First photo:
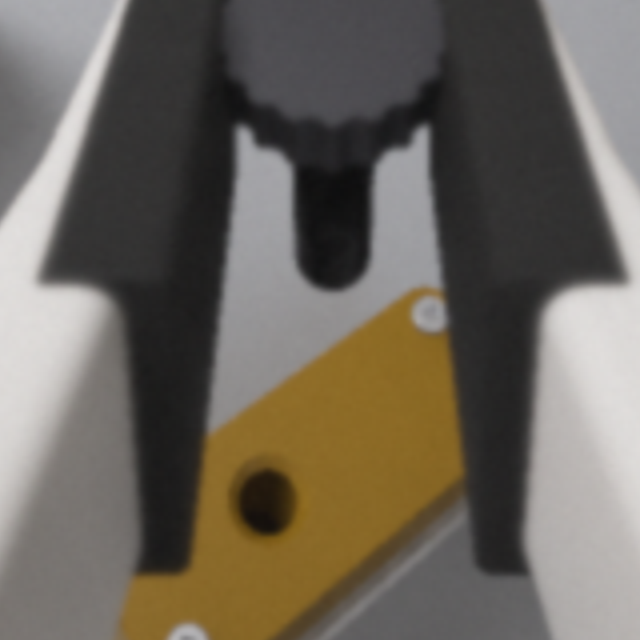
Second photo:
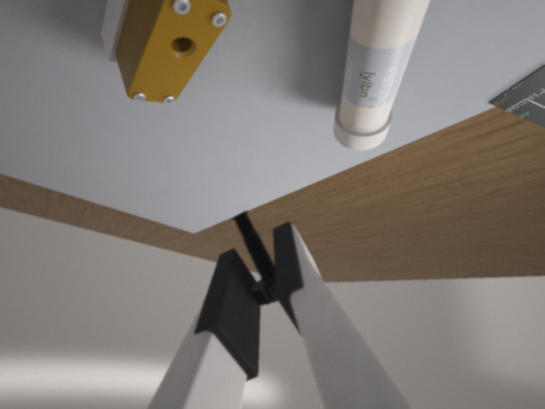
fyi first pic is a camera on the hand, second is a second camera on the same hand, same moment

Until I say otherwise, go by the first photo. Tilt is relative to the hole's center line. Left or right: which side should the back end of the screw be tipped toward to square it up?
Right

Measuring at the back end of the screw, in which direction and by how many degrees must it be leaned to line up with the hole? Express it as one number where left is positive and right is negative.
-9°

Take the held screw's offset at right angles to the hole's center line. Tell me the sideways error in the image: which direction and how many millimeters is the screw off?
Left, 1.8 mm

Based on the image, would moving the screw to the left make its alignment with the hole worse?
Yes
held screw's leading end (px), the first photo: [333, 257]
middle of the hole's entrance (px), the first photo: [269, 498]
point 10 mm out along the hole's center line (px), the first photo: [277, 475]
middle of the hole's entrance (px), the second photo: [182, 48]
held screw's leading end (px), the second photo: [239, 214]
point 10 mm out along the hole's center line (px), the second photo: [189, 69]
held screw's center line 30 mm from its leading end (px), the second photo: [271, 279]
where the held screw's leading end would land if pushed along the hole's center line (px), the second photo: [186, 46]
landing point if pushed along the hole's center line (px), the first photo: [256, 498]
